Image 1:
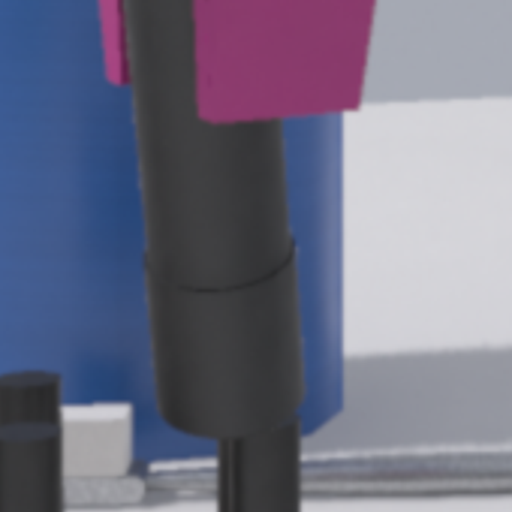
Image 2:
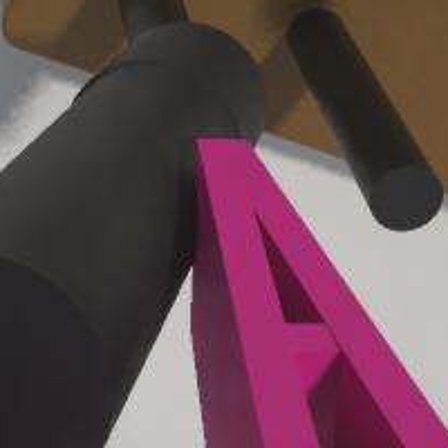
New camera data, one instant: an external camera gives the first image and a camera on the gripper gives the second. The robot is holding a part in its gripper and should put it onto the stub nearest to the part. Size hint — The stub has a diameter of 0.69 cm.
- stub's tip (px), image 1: (265, 418)
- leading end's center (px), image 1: (231, 398)
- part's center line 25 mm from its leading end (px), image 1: (213, 172)
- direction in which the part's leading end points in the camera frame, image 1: [-0.04, 0.90, 0.44]
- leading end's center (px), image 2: (187, 100)
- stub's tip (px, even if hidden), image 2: (185, 124)
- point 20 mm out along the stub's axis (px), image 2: (219, 242)
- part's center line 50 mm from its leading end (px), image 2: (30, 313)
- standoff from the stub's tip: 2.5 mm
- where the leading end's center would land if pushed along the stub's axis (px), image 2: (183, 87)
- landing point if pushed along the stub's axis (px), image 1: (231, 424)

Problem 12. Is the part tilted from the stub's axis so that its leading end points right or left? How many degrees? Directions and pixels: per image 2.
right, 13.0°

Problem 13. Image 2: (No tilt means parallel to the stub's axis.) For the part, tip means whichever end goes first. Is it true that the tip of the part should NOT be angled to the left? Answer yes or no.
no

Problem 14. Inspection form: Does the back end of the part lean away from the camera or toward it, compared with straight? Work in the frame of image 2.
The back end leans 16.7° toward the camera.

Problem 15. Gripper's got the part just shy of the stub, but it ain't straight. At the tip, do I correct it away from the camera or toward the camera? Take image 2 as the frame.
Toward

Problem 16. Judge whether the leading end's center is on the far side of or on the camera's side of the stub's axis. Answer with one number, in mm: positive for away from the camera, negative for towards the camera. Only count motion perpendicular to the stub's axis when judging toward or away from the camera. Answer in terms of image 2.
-3.5

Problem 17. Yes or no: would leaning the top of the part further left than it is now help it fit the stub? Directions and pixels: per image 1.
no

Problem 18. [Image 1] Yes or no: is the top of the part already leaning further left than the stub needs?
yes
